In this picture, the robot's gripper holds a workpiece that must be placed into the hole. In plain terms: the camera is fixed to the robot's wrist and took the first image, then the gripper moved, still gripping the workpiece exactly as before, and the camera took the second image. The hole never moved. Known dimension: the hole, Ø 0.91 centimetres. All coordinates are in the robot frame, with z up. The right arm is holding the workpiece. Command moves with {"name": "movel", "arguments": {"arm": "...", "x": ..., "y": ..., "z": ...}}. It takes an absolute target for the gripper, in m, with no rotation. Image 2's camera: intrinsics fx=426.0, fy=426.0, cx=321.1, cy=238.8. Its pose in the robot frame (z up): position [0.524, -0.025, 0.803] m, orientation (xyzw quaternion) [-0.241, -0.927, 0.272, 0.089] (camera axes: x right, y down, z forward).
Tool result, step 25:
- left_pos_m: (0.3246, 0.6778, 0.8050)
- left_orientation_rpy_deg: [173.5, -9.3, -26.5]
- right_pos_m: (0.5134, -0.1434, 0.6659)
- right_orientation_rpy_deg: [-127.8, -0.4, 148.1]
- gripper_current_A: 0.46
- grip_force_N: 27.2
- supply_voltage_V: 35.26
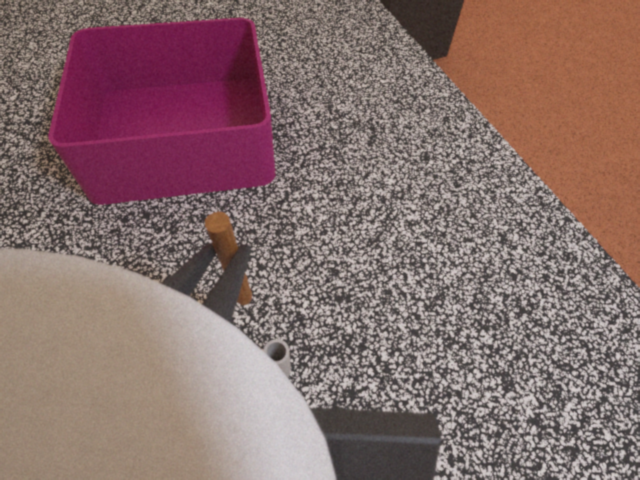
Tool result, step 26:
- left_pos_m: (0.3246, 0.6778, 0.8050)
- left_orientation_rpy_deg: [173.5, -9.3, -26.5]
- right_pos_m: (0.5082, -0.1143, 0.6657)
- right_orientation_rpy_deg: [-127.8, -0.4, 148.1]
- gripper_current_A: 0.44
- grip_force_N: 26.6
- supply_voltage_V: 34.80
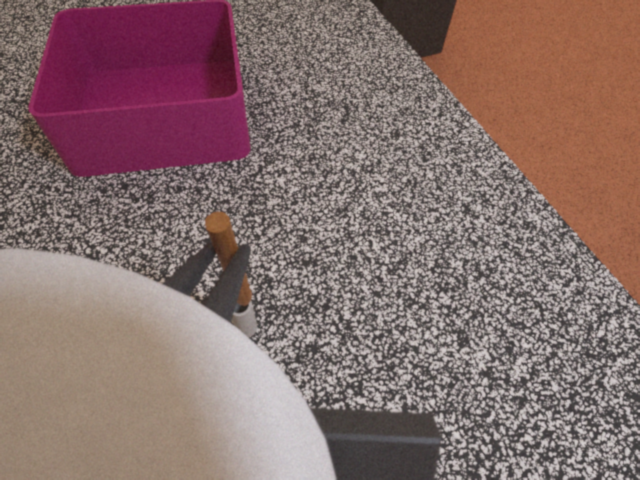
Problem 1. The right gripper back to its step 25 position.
{"name": "movel", "arguments": {"arm": "right", "x": 0.5134, "y": -0.1434, "z": 0.6659}}

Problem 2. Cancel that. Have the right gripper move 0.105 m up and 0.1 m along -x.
{"name": "movel", "arguments": {"arm": "right", "x": 0.4082, "y": -0.1143, "z": 0.7707}}

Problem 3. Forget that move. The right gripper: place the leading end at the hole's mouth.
{"name": "movel", "arguments": {"arm": "right", "x": 0.5107, "y": -0.1164, "z": 0.6593}}
